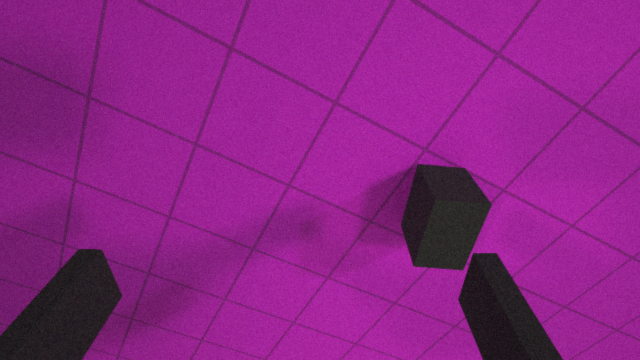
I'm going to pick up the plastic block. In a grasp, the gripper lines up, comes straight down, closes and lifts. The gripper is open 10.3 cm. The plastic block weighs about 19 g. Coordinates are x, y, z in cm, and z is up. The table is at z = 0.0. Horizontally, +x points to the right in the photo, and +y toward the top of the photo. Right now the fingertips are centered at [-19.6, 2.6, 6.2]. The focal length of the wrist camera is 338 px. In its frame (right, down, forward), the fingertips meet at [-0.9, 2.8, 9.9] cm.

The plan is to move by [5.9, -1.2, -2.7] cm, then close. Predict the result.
The fingers miss it, and close on air.

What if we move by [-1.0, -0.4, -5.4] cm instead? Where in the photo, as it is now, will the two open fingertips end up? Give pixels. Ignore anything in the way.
[160, 187] and [395, 189]

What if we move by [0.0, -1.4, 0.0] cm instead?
[127, 305] and [454, 309]

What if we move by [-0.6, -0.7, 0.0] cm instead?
[101, 289] and [439, 293]
